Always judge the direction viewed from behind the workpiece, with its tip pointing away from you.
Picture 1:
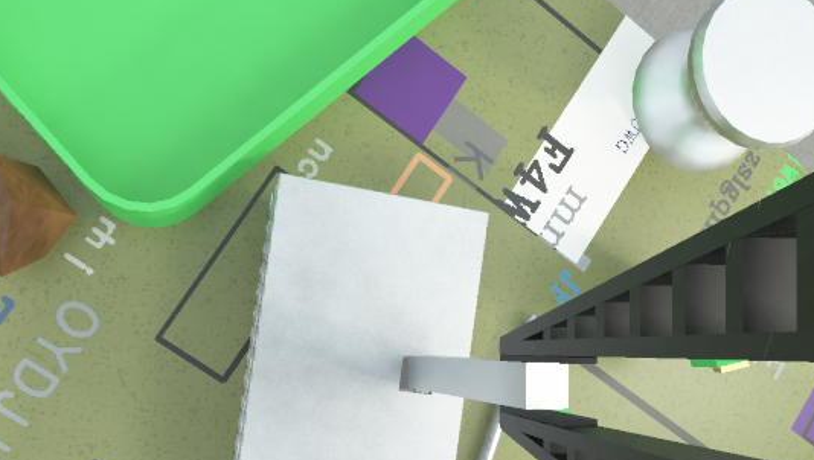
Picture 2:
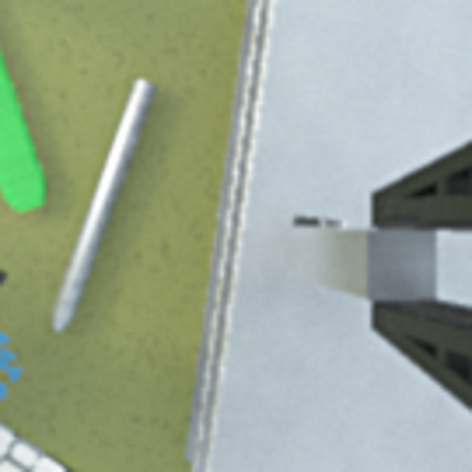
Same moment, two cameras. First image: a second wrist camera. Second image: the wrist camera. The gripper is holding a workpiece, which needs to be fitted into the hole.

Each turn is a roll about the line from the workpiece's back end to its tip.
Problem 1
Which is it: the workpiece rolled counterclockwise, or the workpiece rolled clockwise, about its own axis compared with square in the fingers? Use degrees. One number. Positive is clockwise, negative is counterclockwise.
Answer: 0
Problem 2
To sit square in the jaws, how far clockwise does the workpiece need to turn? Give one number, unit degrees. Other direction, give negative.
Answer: 0
